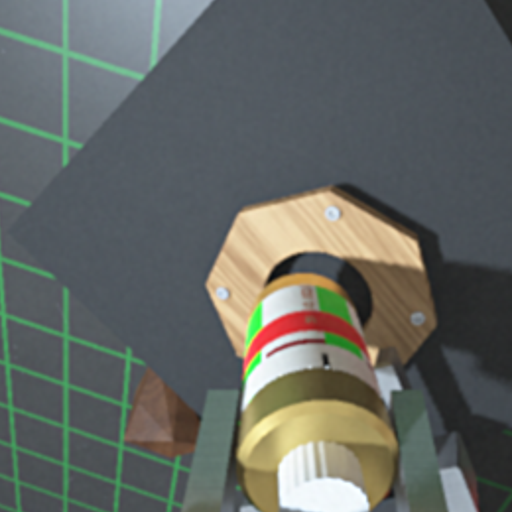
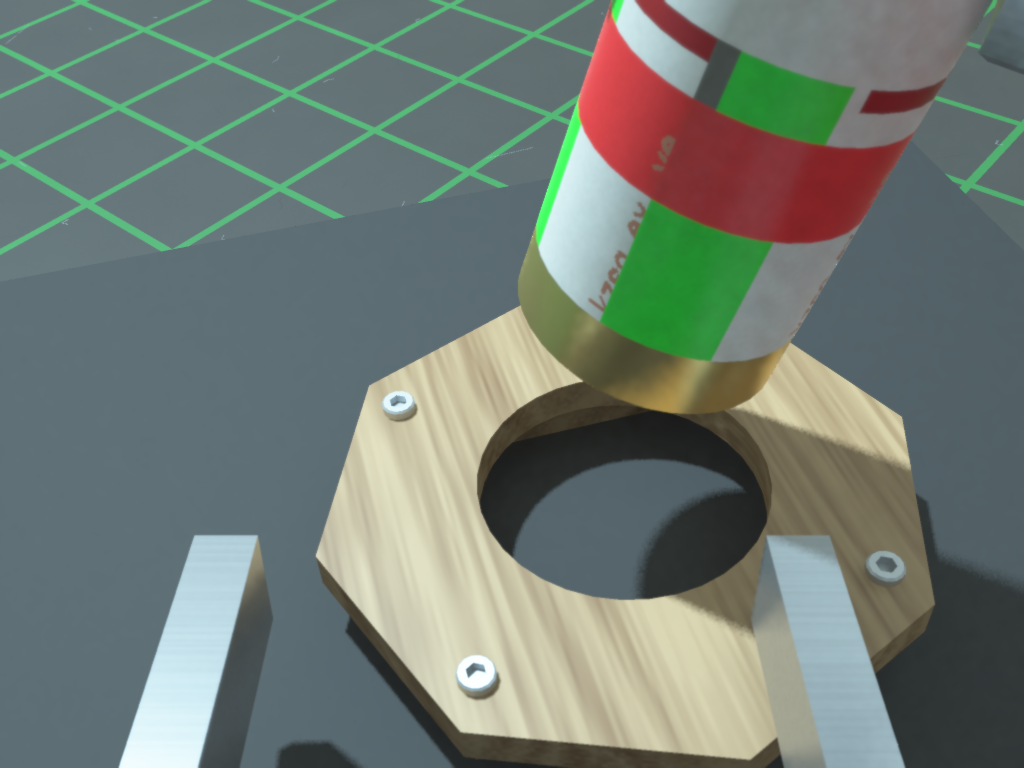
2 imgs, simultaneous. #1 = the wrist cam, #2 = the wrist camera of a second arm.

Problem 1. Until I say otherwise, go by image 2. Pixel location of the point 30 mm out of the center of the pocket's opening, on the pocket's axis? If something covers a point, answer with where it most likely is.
(628, 336)

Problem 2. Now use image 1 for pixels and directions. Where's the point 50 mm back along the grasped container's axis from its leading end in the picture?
(311, 400)

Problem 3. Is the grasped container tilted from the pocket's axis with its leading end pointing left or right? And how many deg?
left, 13°

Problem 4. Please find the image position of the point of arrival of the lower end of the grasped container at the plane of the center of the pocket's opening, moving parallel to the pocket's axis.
(316, 286)

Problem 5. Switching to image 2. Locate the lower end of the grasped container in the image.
(643, 323)

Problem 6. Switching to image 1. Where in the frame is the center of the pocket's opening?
(317, 302)

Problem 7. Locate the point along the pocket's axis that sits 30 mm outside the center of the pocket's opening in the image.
(301, 343)

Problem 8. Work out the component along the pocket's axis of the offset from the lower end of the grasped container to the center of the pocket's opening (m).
0.0265 m

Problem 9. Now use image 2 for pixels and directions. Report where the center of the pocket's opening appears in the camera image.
(622, 478)

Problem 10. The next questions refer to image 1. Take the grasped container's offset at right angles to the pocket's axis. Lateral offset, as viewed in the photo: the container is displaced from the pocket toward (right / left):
Left

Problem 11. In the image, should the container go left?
No

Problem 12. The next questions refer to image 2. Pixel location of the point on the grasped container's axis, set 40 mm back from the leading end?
(751, 86)

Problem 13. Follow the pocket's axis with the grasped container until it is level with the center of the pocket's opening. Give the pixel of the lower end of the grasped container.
(636, 447)

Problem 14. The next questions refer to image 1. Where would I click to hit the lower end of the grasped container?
(302, 321)

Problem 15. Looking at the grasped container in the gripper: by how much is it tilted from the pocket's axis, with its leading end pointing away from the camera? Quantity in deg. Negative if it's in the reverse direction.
11

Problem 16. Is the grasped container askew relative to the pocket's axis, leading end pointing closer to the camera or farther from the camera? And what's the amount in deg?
farther, 11°

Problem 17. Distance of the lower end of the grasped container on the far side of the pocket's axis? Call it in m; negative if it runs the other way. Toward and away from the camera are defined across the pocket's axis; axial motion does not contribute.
-0.0067

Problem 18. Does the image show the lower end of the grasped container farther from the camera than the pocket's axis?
no
